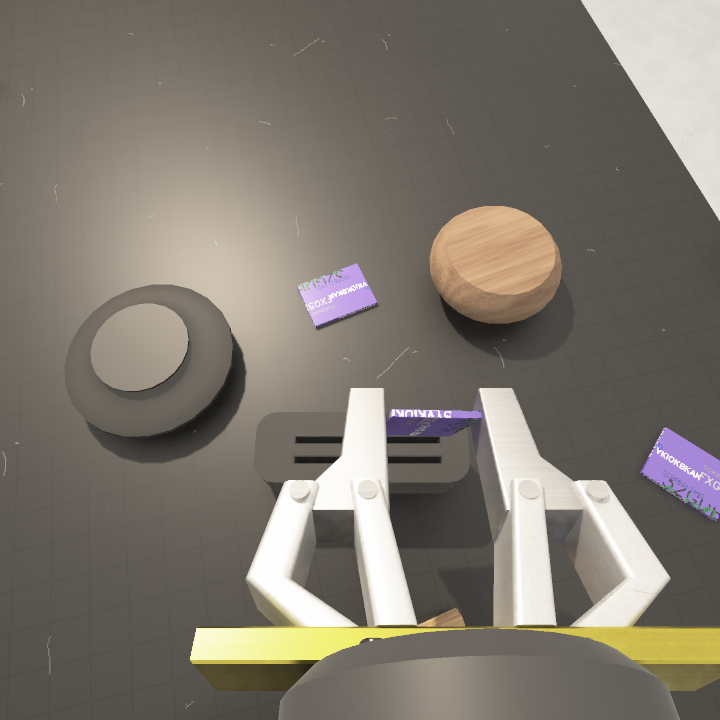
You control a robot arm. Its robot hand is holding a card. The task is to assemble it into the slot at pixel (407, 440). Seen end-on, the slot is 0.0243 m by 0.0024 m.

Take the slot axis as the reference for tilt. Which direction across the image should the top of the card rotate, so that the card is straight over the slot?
Left
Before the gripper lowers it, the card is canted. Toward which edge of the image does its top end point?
Right
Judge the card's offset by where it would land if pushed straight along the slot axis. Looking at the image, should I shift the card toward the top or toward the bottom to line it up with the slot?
Shift it toward the top of the image.
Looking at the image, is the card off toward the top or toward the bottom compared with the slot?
It's off toward the bottom of the image.
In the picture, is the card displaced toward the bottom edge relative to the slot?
Yes
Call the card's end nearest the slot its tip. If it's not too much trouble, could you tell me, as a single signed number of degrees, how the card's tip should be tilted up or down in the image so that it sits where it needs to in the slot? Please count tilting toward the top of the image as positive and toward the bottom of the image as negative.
-6°
